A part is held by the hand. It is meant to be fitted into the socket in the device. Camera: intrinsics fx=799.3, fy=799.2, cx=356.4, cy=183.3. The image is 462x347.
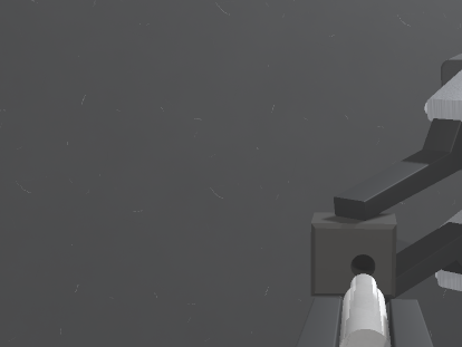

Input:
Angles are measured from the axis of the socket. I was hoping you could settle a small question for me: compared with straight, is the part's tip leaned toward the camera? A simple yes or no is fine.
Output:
Yes

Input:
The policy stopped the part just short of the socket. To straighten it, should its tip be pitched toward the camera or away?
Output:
Its tip should be pitched away from the camera.

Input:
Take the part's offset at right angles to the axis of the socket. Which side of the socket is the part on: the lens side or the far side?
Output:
the lens side

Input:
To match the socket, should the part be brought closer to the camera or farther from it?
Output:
Farther
